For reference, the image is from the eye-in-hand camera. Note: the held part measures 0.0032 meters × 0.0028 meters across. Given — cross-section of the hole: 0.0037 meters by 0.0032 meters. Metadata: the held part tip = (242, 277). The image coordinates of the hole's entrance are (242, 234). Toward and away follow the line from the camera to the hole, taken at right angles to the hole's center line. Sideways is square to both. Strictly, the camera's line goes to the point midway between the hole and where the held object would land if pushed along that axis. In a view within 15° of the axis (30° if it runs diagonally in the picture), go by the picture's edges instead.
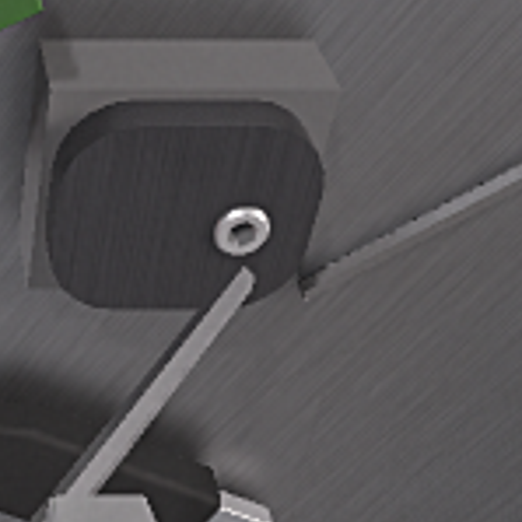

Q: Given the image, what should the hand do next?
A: Tilt the held part's rear end 29° right and 18° farther from the camera, pivoting on its leading end. Shift the held part 2 mm right and 3 mm farther from the camera. Then push it straight in.

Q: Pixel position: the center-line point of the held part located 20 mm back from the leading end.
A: (168, 372)

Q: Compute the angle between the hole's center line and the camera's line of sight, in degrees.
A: 37

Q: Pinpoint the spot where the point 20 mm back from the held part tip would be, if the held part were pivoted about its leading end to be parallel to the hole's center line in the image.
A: (285, 394)

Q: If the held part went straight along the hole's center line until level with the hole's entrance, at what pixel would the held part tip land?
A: (220, 220)
